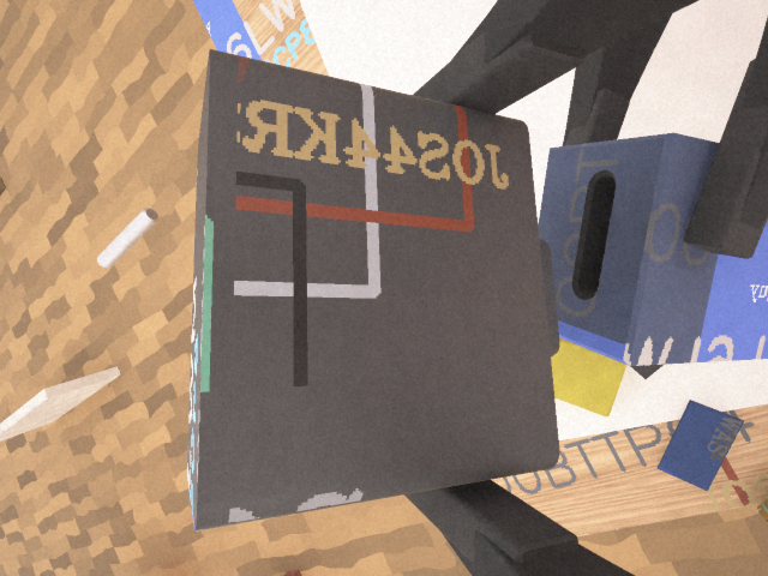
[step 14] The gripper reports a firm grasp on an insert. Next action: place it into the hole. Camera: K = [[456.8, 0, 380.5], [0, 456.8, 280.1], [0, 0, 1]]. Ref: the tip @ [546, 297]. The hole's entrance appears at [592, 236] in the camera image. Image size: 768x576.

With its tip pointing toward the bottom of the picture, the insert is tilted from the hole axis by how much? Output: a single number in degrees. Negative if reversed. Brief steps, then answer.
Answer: Tip at [546, 297]
50 mm back along its center line: [308, 290]
If it were straight, that would be at [306, 291]
The difference has a component of 2.1 px toward the top of the picture
At about 6.14 px/mm, that's 2.1 / 6.14 = 0.3 mm
Its tail end leans asin(0.3 / 50) = 0° that way
Final answer: 0

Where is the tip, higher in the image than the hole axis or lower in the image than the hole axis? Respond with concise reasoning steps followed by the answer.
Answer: Tip at [546, 297], hole at [592, 236]
Gap along the axis ≈ 9.2 mm
Pushed straight in, it lands at [580, 297]
Its miss has a component of 62.2 px toward the bottom of the picture
Scale that way ≈ 4.77 px/mm
Offset = 62.2 / 4.77 = 13.0 mm
Final answer: lower

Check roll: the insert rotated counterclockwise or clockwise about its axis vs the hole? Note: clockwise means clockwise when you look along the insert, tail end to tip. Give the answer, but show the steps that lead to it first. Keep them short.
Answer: Across its tip, its midline runs from [541, 242] to [551, 354]
Matched to the hole, that would run from [555, 241] to [537, 351]
So it's rolled about 20° counterclockwise
Final answer: counterclockwise

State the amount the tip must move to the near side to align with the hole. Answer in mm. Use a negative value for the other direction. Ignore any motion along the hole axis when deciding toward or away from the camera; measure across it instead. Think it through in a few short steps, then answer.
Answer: Tip at [546, 297], hole at [592, 236]
Gap along the axis ≈ 9.2 mm
Pushed straight in, it lands at [580, 297]
Its miss has a component of 7.6 px to the far side
Scale that way ≈ 3.76 px/mm
Offset = 7.6 / 3.76 = 2.0 mm
Final answer: 2.0

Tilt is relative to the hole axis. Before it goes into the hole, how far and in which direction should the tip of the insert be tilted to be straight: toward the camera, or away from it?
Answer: 2° toward the camera

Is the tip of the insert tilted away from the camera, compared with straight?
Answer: Yes

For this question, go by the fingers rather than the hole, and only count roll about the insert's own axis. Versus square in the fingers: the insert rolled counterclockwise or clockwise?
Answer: counterclockwise

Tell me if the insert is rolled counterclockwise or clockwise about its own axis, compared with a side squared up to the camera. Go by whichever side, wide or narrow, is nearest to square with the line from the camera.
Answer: counterclockwise
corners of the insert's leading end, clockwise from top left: [532, 245], [549, 239], [561, 353], [543, 354]
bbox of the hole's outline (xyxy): [573, 175, 614, 297]
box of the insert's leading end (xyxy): [532, 239, 561, 354]
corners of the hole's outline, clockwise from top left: [592, 176], [614, 175], [593, 297], [573, 291]
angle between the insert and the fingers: 88°
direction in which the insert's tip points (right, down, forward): [0.91, 0.04, 0.41]
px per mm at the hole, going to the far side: 3.9
